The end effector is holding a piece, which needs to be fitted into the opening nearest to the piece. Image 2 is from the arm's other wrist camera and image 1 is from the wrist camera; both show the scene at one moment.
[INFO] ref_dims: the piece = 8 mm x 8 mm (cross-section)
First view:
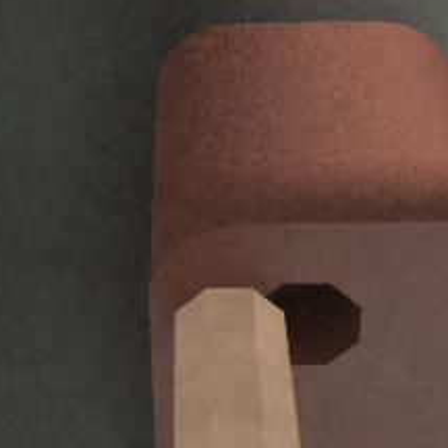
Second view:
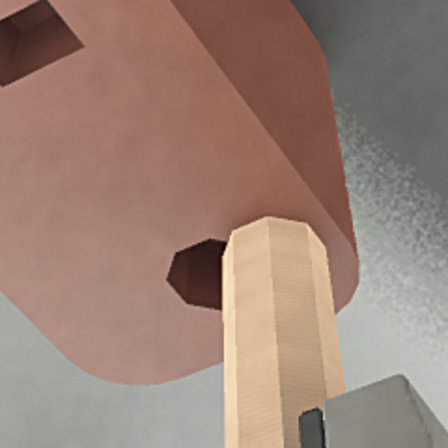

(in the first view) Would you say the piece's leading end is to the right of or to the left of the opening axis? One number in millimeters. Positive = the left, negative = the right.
6

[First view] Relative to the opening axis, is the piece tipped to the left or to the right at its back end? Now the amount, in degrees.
0°

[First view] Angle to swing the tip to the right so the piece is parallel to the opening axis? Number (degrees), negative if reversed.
0

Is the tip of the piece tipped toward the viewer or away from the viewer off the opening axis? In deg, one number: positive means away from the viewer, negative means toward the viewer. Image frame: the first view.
1

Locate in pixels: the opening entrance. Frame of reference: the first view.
(305, 325)

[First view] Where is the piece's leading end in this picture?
(229, 329)

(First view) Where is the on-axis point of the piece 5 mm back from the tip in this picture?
(232, 390)

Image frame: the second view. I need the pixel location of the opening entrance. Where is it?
(217, 275)

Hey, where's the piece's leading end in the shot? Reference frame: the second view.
(274, 252)

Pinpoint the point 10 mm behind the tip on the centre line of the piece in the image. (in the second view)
(283, 376)

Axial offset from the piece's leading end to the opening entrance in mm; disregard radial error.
0 mm

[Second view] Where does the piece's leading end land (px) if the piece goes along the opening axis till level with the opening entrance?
(273, 250)

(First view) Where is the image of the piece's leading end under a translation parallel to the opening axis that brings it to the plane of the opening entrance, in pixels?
(229, 327)

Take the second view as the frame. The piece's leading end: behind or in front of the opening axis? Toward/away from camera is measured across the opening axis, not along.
In front

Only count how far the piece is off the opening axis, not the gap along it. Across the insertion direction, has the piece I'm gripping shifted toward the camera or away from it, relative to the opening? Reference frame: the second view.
It has shifted toward the camera.
